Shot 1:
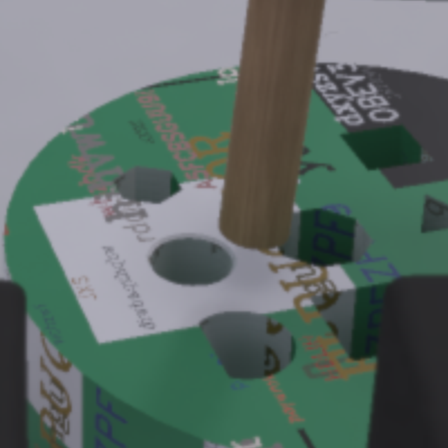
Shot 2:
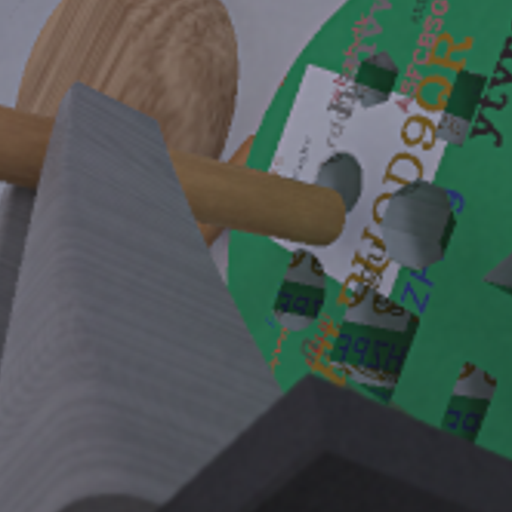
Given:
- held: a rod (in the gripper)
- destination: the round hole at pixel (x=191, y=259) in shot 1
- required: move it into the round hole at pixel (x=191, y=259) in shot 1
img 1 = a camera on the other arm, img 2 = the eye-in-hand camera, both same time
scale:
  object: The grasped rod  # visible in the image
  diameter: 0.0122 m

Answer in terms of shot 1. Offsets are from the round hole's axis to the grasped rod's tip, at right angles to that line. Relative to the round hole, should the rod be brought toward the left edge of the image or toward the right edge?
It should be brought toward the left edge.

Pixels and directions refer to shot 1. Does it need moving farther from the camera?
Yes.

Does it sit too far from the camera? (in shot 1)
No.

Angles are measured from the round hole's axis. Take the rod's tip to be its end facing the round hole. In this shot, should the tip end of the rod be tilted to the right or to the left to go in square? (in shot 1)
It should be tilted to the right.
